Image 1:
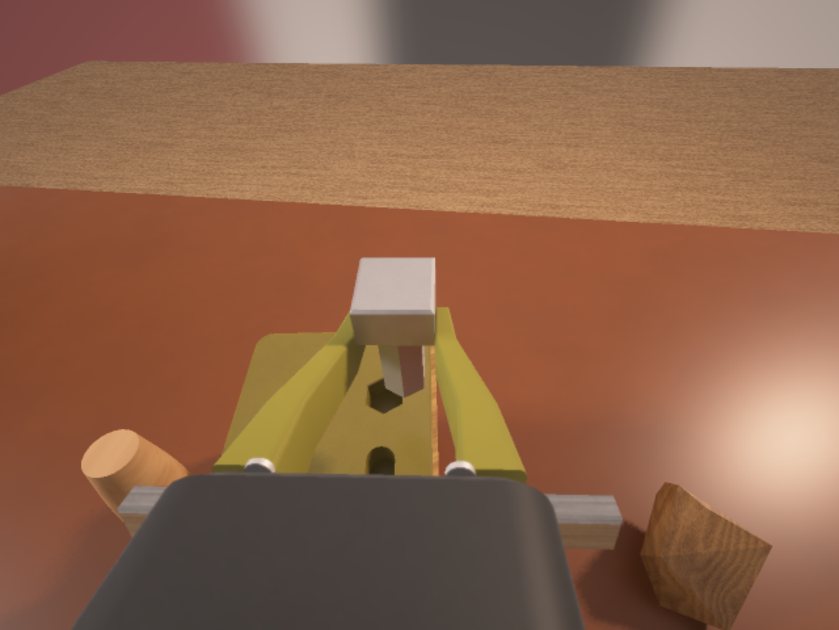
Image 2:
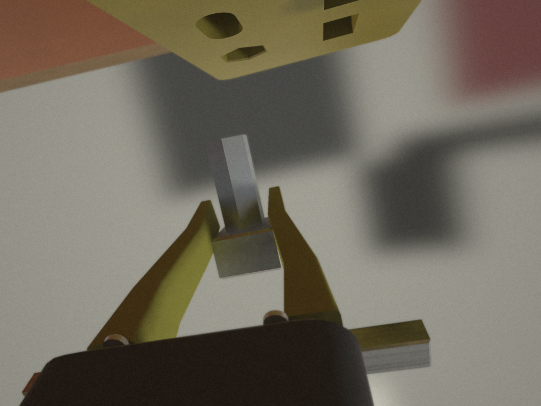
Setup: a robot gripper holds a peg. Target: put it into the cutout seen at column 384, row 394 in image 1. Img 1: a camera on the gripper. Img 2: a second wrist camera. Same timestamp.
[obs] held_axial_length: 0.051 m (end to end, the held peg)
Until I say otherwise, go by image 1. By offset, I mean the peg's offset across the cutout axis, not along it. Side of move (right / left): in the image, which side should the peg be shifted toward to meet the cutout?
Left
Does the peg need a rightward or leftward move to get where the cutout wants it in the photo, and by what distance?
Leftward, 9.5 mm
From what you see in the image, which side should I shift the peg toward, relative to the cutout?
The left
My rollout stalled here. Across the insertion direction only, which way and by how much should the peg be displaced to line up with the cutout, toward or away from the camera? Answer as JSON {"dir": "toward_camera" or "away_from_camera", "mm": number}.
{"dir": "away_from_camera", "mm": 14.0}
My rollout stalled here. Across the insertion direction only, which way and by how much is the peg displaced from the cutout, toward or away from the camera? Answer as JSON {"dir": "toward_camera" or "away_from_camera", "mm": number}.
{"dir": "toward_camera", "mm": 14.0}
